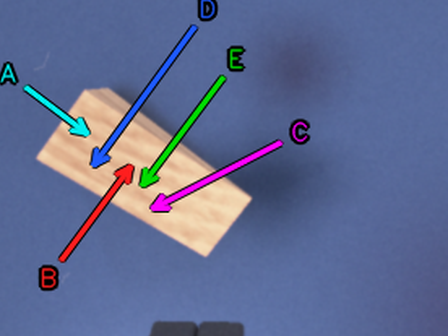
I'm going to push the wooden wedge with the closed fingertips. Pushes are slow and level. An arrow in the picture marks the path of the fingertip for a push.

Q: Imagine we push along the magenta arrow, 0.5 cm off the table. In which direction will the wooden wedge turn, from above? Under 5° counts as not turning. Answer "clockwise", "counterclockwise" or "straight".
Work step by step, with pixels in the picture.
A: The push goes from [279, 143] to [153, 208].
In the picture, it goes mostly left.
The center of mass is at [132, 161]. Projected to the push's height, it's at [136, 159].
The push's line passes below the center of mass.
Pushing left, below the center of mass, turns it clockwise.
Answer: clockwise
